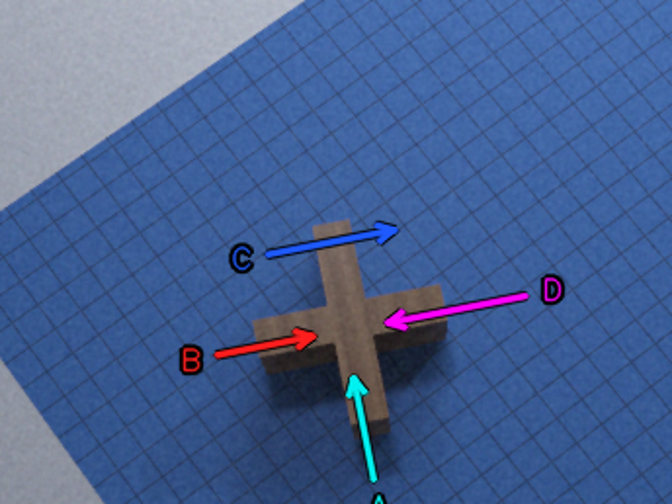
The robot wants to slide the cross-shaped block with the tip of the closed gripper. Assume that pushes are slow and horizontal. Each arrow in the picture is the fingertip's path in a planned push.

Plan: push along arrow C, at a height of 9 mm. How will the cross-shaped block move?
It slides, and turns clockwise by about 45° (seen from above).

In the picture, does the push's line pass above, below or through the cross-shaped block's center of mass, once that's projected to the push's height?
Above it

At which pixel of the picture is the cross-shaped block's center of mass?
[351, 330]

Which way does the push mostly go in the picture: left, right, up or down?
right

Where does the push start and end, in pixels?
From [268, 254] to [393, 230]
